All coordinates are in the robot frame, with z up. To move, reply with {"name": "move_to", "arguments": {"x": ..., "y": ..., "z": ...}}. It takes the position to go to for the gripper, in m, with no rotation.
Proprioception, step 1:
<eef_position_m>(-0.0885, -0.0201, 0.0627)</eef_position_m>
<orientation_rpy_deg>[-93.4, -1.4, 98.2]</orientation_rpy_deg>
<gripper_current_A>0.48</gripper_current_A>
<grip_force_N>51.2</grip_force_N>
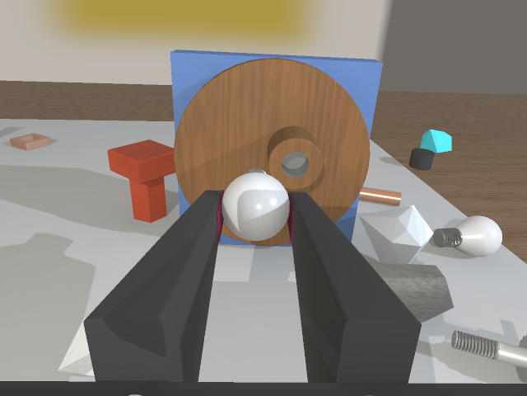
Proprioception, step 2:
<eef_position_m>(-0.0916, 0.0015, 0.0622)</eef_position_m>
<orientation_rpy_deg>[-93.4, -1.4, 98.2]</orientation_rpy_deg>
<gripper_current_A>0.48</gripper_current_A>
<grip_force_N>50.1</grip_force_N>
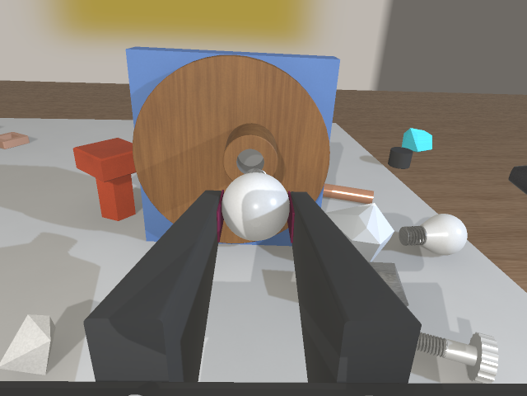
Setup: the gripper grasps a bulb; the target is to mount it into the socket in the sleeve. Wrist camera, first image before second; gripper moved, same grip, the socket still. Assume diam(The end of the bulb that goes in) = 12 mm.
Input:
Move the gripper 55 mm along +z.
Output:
{"name": "move_to", "arguments": {"x": -0.0916, "y": 0.0015, "z": 0.1172}}
